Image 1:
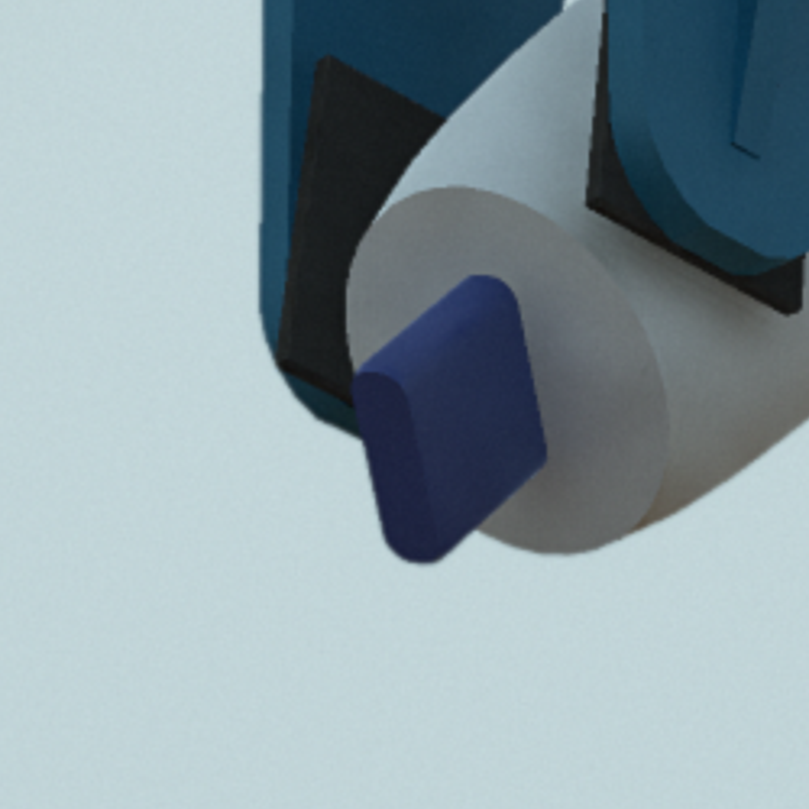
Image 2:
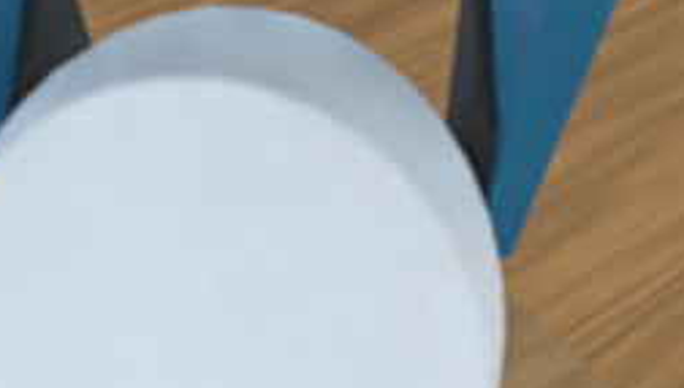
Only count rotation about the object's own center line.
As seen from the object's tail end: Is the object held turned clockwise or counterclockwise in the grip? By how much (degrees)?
27.5° counterclockwise
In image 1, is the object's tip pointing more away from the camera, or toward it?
Toward
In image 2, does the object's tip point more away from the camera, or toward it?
Away
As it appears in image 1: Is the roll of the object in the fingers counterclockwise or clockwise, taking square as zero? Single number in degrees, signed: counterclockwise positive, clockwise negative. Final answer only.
-27.5
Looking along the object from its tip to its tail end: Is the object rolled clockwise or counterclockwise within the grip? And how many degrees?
27.5° clockwise
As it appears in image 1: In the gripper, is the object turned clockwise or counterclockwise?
Clockwise
